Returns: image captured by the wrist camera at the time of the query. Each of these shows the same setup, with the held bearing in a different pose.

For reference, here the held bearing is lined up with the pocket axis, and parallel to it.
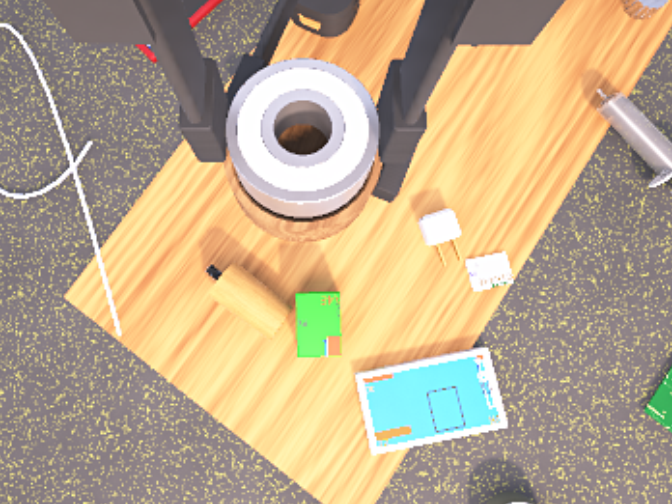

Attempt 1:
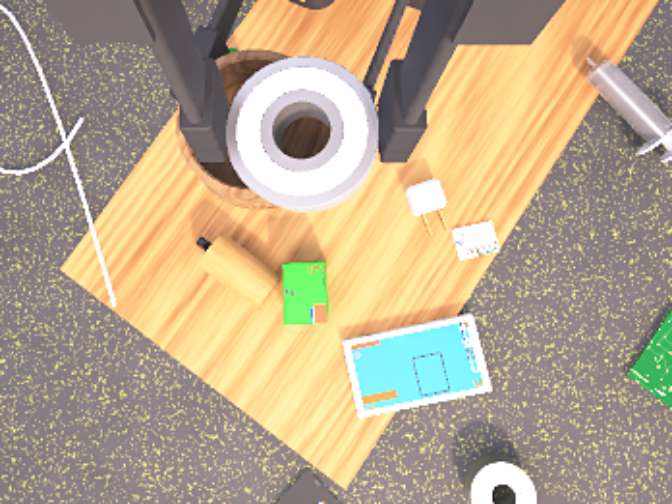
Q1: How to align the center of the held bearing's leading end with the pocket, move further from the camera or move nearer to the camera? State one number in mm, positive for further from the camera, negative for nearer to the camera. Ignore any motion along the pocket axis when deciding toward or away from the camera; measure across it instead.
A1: 12.3

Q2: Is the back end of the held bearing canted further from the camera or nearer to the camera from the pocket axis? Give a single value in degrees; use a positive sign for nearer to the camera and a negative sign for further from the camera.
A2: 5.1

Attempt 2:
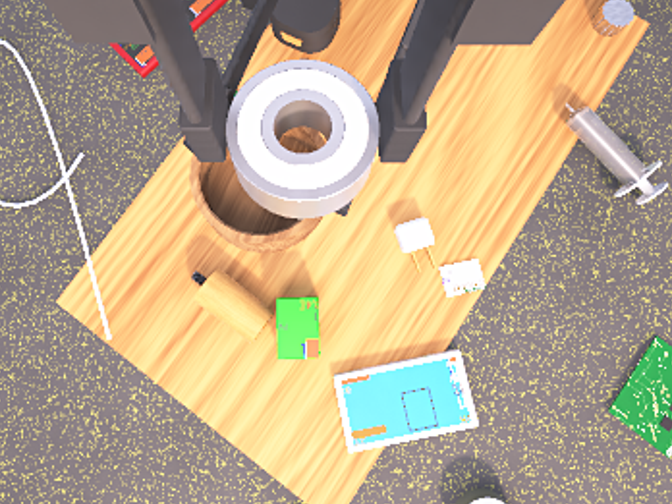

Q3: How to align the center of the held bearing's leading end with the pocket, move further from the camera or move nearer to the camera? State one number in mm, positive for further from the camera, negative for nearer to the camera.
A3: 2.4

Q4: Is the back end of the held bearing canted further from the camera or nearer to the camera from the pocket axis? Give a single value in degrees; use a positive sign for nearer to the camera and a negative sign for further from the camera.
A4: -2.4
